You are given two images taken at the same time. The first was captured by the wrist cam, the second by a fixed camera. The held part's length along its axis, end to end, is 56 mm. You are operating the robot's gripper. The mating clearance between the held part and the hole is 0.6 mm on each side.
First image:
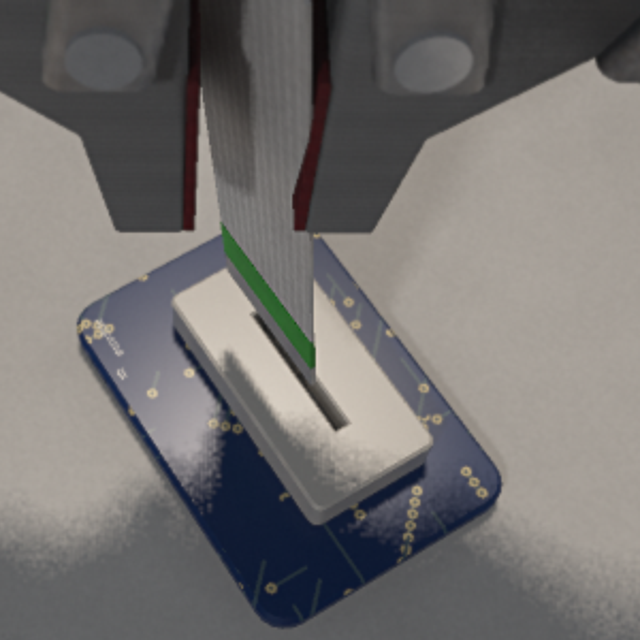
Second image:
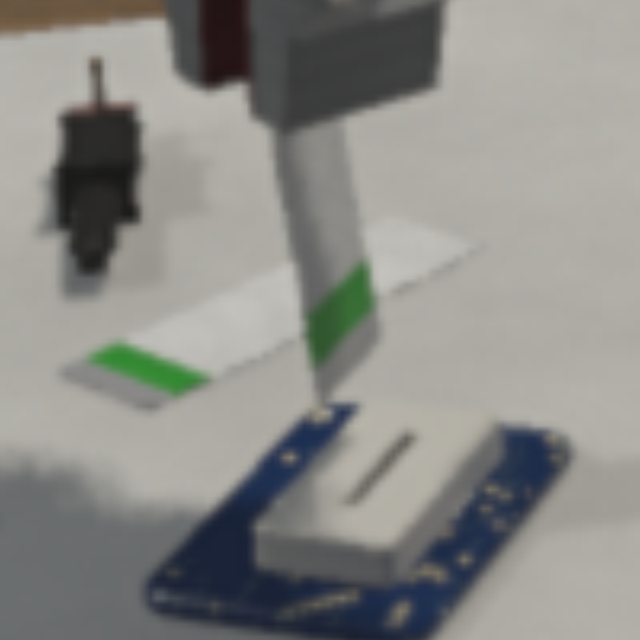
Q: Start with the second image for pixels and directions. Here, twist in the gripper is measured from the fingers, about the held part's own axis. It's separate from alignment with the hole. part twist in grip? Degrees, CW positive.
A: -31.7°
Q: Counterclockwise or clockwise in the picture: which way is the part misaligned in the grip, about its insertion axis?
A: counterclockwise
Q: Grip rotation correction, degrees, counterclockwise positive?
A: -31.7°
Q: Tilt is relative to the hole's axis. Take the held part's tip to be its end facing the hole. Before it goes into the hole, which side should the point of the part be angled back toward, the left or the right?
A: It should be angled back toward the left.
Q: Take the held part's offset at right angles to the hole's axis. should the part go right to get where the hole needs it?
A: yes
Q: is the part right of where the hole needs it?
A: no
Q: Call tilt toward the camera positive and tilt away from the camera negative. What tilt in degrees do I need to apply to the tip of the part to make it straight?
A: -2.4°
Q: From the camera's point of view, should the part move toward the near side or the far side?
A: Toward the near side.
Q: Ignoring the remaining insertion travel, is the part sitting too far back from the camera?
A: Yes.
